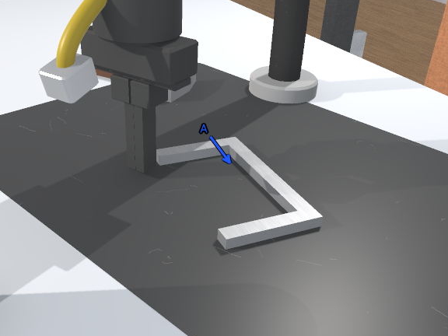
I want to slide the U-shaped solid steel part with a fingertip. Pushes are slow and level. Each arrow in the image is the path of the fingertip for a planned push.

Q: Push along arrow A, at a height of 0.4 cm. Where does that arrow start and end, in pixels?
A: From (210, 137) to (229, 162)

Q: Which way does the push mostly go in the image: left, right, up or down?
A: down

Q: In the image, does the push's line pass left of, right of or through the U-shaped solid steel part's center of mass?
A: Through it

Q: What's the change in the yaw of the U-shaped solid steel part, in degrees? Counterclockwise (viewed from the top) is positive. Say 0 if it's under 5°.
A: 0
